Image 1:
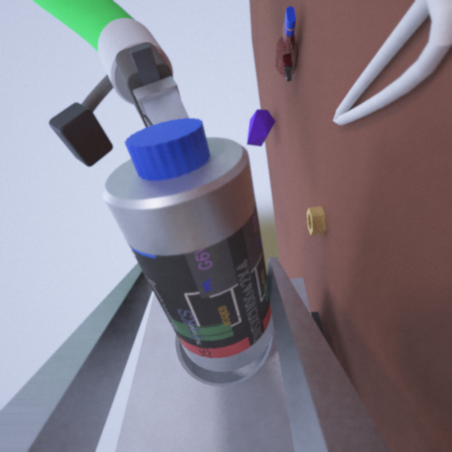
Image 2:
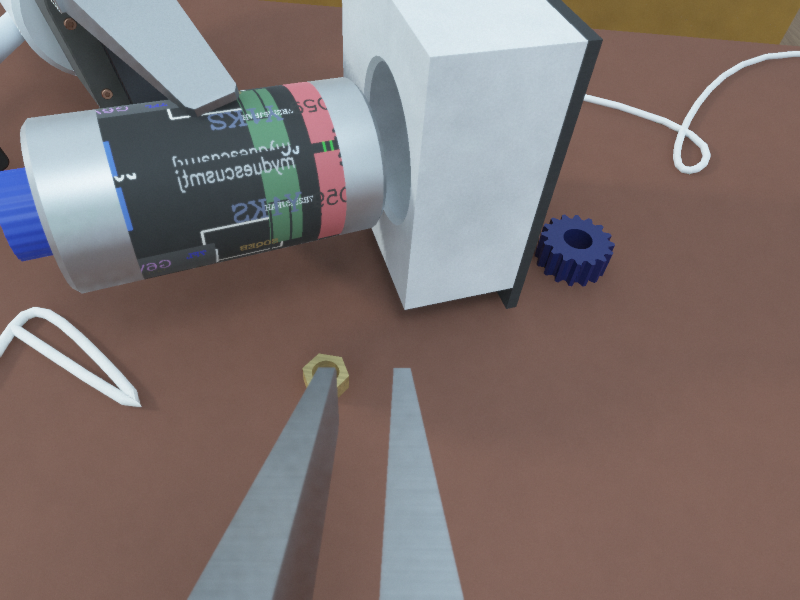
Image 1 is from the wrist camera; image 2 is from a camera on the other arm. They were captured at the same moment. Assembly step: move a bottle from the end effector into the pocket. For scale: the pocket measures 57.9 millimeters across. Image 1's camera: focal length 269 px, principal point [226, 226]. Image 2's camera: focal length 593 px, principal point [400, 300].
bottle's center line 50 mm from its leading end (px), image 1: [208, 267]

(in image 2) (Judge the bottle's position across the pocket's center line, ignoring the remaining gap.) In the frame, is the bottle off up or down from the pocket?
down

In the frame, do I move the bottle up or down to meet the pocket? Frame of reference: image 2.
up
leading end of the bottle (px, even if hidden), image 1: [227, 325]

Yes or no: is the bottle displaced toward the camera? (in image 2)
No

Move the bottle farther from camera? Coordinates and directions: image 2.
No

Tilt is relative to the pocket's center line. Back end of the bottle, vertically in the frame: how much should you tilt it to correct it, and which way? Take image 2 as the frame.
2°, up

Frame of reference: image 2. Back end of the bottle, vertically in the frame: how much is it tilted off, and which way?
2°, down
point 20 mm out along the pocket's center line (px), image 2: [333, 150]
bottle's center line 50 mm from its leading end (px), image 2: [226, 178]
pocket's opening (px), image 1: [223, 331]

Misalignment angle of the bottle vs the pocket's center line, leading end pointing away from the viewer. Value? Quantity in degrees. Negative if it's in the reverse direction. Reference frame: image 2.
7
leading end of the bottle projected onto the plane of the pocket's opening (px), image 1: [229, 332]
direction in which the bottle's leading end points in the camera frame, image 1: [0.19, 0.79, 0.58]
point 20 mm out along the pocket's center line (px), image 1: [217, 316]
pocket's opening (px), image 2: [385, 143]
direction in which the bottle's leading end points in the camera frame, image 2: [0.91, -0.25, 0.34]
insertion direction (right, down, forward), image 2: [0.95, -0.19, 0.24]
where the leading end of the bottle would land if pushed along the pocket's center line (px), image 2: [383, 151]
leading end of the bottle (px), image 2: [358, 154]
